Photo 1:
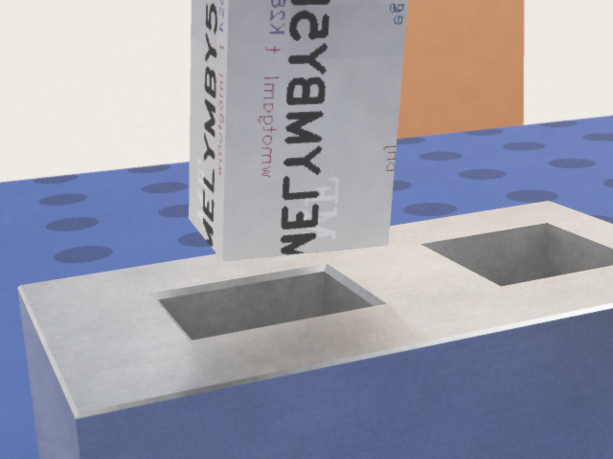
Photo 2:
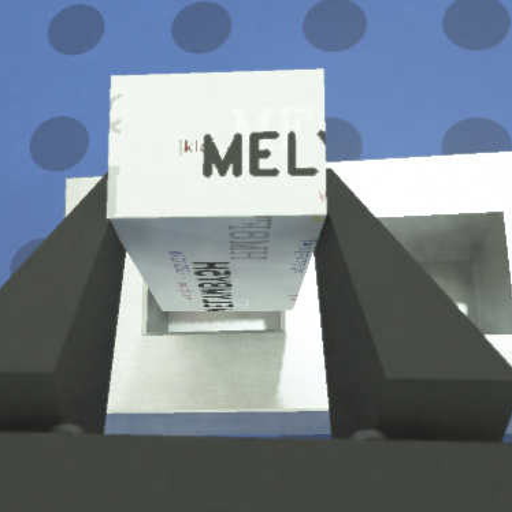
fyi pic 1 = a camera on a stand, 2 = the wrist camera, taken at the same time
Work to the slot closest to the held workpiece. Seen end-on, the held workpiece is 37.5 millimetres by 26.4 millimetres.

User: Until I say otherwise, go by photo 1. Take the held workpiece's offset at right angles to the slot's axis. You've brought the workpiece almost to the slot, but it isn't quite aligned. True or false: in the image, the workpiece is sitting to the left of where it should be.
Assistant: False
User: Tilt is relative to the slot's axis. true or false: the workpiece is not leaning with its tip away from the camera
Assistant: false
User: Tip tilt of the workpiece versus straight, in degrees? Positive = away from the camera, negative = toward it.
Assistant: +5°
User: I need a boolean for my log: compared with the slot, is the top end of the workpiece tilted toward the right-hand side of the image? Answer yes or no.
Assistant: yes
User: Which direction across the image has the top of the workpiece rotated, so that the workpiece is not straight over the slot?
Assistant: Right
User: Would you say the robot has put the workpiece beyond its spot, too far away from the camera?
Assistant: Yes
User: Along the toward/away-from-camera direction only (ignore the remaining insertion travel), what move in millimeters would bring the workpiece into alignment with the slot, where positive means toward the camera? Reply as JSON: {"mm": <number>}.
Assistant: {"mm": 2}
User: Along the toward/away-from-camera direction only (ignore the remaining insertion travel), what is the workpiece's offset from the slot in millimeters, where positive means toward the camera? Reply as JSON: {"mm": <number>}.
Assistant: {"mm": -2}
